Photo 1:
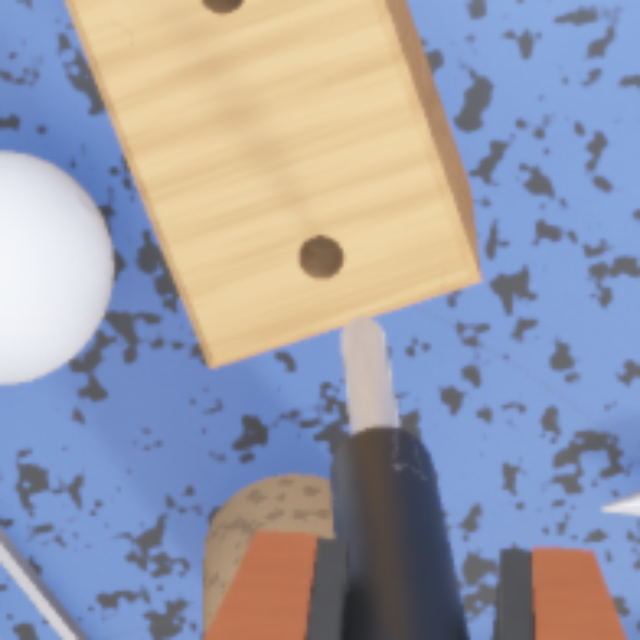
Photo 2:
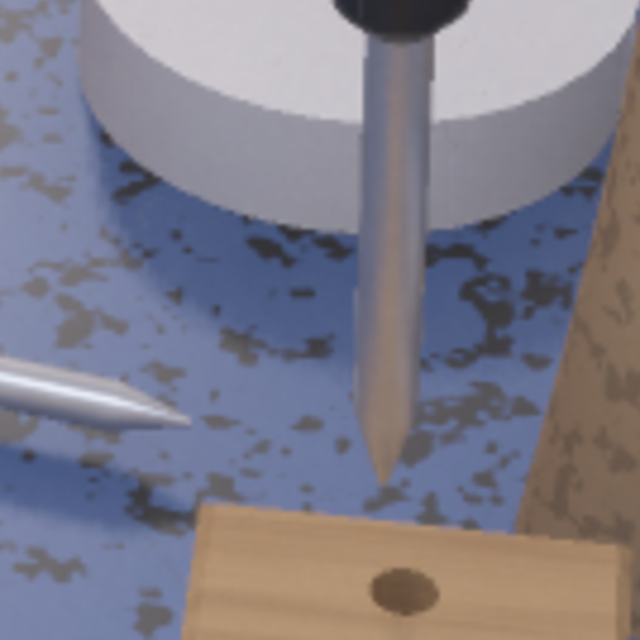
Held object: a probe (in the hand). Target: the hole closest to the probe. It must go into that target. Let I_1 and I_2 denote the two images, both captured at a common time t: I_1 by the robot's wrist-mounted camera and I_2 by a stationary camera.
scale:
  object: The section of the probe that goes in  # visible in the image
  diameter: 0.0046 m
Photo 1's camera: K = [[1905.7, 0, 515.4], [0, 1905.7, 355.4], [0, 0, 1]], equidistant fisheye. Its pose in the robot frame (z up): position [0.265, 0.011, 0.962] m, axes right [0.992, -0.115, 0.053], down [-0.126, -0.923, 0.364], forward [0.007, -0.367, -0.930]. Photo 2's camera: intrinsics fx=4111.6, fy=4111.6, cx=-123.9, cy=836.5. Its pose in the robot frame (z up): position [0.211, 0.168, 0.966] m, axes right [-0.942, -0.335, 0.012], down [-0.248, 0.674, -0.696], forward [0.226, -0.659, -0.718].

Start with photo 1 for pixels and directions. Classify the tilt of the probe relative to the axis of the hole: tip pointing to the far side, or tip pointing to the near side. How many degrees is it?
Far side, 1°

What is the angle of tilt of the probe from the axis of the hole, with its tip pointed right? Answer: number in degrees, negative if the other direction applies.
-4

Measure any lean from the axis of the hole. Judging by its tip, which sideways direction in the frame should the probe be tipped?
Right

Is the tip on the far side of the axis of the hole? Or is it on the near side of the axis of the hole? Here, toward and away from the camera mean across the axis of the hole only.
Far side

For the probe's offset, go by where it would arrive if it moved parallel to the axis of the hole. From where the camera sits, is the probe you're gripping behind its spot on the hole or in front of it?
Behind

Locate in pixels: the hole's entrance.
(321, 257)

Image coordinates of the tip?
(359, 317)

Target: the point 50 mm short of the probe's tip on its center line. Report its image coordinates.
(388, 518)

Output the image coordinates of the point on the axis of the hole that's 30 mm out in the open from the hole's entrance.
(307, 360)

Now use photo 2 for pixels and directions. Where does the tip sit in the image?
(383, 482)

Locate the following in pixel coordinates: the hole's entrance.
(404, 591)

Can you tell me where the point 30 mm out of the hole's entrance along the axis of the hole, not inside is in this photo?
(451, 258)

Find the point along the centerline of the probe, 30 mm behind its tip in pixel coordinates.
(396, 137)

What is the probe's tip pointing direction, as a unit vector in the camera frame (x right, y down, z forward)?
[0.06, 0.71, 0.70]

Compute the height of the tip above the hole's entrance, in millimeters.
4.7 mm

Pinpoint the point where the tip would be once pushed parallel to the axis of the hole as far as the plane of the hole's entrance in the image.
(376, 531)

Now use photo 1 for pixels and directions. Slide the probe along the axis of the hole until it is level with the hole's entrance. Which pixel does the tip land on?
(360, 302)
